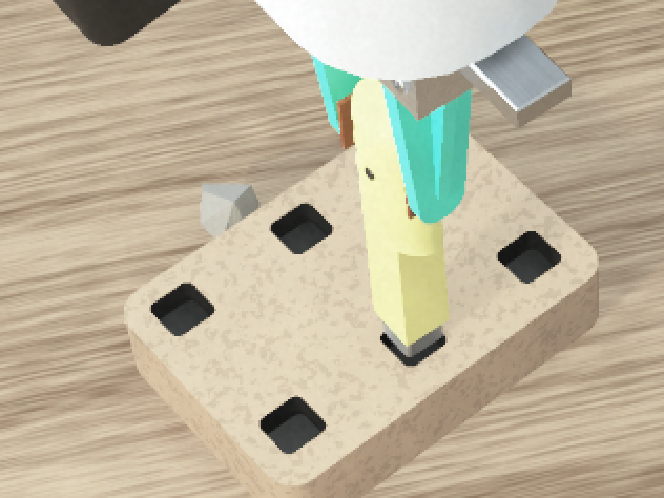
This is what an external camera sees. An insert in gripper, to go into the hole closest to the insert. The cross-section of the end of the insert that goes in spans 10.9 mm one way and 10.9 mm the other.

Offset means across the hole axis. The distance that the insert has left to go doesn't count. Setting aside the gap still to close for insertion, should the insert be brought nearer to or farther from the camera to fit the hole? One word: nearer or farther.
nearer
